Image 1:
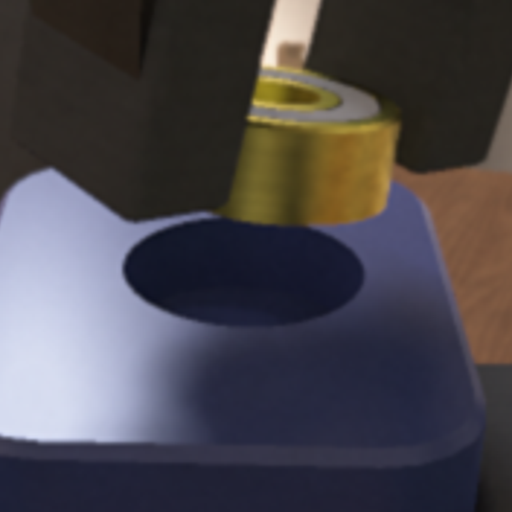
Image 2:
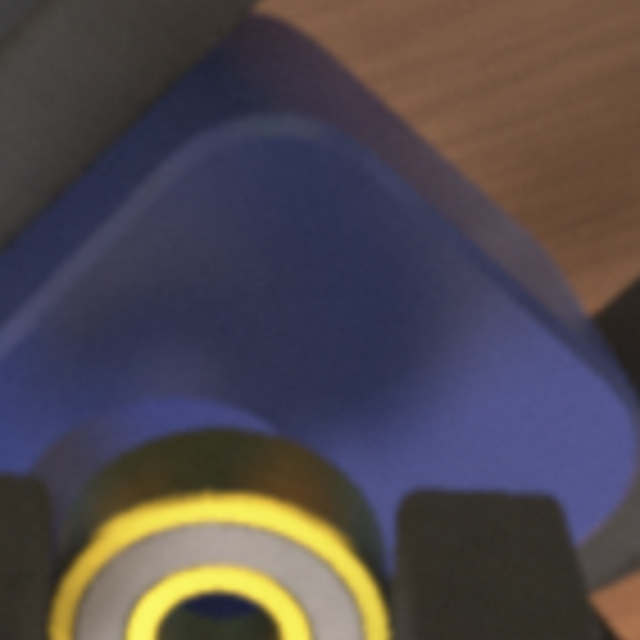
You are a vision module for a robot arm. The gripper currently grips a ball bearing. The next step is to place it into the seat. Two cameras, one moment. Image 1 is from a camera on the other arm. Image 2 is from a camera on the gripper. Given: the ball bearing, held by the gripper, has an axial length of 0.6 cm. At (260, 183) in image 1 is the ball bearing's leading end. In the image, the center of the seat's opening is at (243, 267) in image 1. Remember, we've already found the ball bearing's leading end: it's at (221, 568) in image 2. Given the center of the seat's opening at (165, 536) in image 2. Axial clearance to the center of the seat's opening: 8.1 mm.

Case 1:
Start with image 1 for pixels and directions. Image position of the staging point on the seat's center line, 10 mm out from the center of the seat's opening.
(248, 135)
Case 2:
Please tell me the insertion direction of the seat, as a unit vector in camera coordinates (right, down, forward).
[-0.02, 0.87, 0.49]
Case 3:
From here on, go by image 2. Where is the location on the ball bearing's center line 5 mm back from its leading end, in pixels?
(219, 628)
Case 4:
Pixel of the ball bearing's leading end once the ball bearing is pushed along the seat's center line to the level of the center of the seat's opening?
(201, 482)
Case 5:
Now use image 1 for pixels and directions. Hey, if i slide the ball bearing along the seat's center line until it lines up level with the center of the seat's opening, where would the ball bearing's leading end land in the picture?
(255, 292)
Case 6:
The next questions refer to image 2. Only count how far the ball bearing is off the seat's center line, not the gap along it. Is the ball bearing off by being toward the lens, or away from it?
Toward the lens, 3 mm.
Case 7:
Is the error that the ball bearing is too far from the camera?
No
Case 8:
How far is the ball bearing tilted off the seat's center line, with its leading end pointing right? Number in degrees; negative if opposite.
+9
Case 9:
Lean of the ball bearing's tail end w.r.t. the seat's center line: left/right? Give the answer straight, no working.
left
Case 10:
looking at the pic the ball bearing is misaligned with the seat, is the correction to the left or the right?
to the left
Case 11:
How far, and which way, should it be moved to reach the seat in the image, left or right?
3 mm left
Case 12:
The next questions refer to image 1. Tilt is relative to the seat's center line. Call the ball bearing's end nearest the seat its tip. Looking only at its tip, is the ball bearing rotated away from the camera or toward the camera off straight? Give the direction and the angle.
Toward the camera, 7°
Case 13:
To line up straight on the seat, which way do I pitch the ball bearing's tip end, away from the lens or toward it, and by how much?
Away from the lens, 7°
